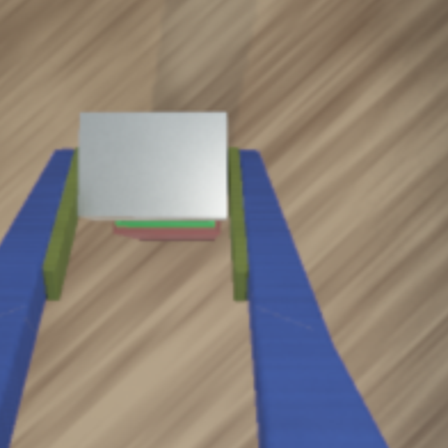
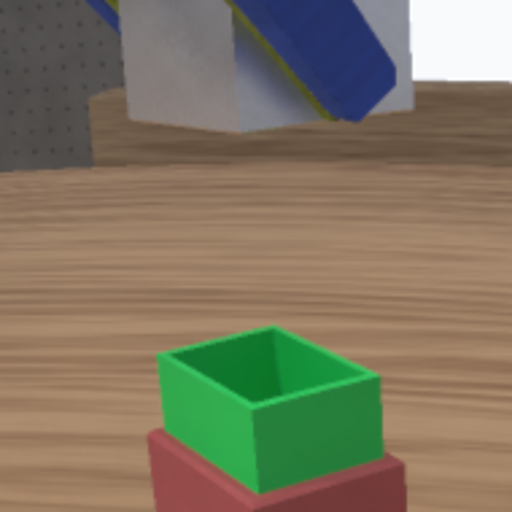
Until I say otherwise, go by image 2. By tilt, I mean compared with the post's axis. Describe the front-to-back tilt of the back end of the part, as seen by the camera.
Leaning away from the camera
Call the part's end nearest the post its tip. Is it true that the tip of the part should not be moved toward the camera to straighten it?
Yes
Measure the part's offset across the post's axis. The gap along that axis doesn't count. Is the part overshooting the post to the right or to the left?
right
